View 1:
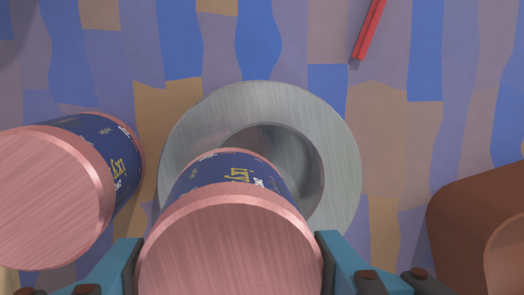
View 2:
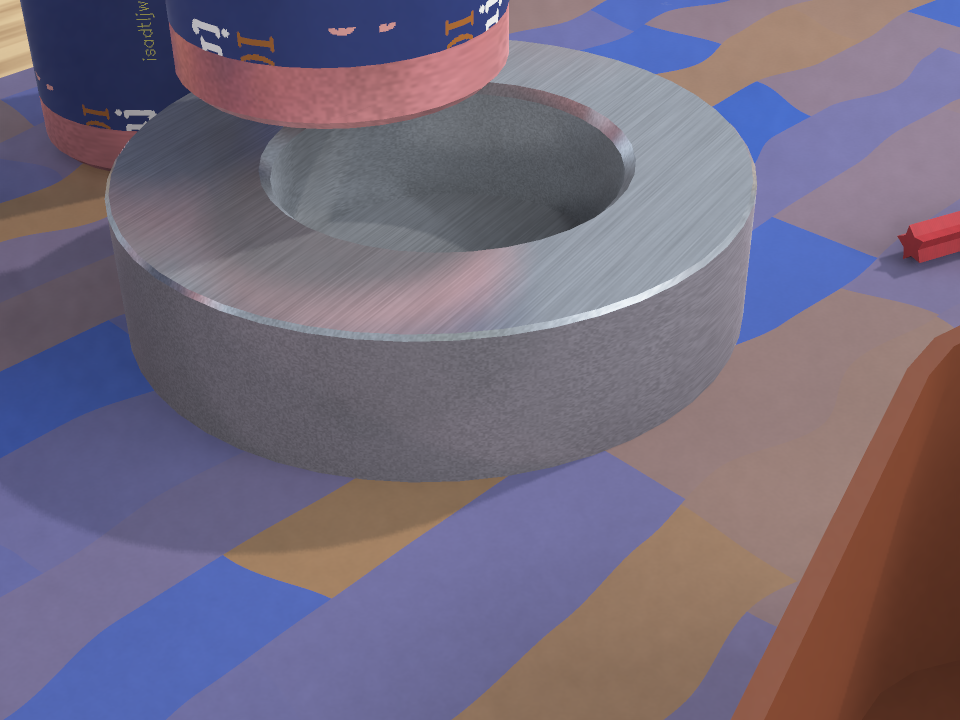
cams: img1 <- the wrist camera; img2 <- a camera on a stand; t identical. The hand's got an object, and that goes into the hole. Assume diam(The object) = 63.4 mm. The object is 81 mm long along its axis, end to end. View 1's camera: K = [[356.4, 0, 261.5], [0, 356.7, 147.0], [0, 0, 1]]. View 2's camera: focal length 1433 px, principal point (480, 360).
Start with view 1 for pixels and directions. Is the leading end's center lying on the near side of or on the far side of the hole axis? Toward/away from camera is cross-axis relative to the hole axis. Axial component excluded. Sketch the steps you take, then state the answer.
View 1: leading end at (230, 203), hole at (265, 182)
View 2: leading end at (343, 61), hole at (447, 157)
Let g be the gap along the axis, d the offset away from view 1's camera, and s the offset to the right in view 1
s ≈ -21.7 mm
In view 1 it looks 4.6 mm out along the axis: 0.3 g + 0.94 d + 0.16 s = 4.6
In view 2 it looks 18.7 mm out along the axis: 0.89 g - 0.36 d - 0.27 s = 18.7
Solving: g = 15.9 mm, d = 3.5 mm
=> far side
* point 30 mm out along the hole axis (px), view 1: (271, 198)
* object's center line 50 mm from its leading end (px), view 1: (231, 245)
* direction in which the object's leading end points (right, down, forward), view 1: [-0.09, -0.19, 0.98]
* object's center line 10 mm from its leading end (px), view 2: (340, 11)
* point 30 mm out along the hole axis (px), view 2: (443, 7)
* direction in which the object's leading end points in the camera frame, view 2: [0.01, 0.82, 0.57]
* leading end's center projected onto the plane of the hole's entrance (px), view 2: (348, 136)
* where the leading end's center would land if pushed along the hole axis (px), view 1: (230, 194)
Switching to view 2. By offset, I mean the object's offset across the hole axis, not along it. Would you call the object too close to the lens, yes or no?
No
